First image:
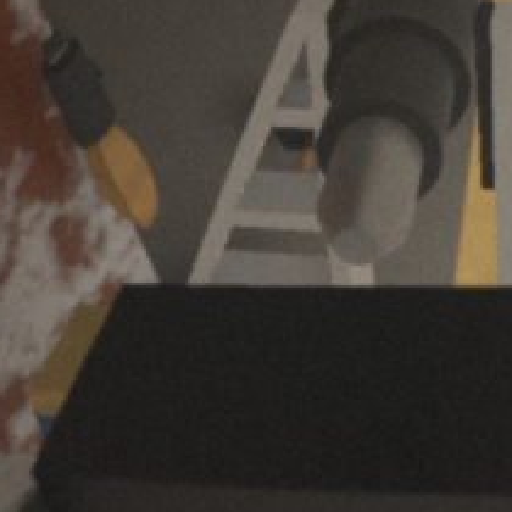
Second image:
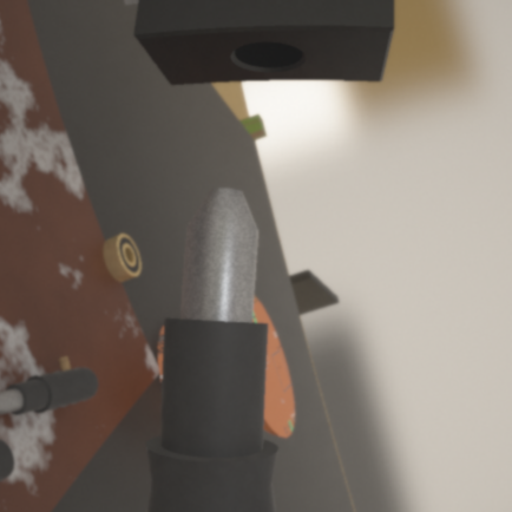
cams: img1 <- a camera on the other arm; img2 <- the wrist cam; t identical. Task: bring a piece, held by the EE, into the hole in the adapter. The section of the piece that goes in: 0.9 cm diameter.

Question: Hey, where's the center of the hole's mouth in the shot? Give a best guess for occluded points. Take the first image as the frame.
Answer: [359, 375]
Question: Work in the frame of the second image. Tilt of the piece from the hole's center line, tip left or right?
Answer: Right
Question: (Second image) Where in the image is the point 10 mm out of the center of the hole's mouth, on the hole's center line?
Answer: [264, 125]
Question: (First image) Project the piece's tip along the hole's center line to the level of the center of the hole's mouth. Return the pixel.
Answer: [311, 400]
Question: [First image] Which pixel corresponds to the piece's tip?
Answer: [356, 247]
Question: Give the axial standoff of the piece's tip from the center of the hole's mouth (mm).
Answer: 19 mm
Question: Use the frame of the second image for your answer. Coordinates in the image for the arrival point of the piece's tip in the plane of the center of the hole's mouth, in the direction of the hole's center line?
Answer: [234, 50]
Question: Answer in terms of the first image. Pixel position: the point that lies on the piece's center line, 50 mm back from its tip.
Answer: [414, 18]
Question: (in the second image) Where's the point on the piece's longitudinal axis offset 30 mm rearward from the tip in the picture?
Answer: [212, 431]
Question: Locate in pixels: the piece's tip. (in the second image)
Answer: [226, 191]
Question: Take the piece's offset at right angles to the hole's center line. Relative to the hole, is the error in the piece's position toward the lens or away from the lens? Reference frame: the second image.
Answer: Toward the lens
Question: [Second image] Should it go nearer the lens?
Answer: No
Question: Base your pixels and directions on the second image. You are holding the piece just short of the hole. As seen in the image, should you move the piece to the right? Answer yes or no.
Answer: Yes
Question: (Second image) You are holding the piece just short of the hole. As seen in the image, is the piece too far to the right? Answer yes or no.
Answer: No
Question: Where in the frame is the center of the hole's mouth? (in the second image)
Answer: [268, 58]
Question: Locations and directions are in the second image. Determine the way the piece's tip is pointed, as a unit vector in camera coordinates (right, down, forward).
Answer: [0.06, -1.00, -0.03]
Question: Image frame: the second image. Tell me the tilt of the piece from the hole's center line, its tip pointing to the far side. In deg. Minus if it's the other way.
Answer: +2
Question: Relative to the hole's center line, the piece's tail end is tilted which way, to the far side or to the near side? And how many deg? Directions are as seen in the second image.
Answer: Near side, 2 deg
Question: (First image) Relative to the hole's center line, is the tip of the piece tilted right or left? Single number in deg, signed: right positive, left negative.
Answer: +2
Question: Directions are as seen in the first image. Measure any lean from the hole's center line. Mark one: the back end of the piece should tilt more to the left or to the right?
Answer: right
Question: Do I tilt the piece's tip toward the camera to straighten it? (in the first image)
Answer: No.
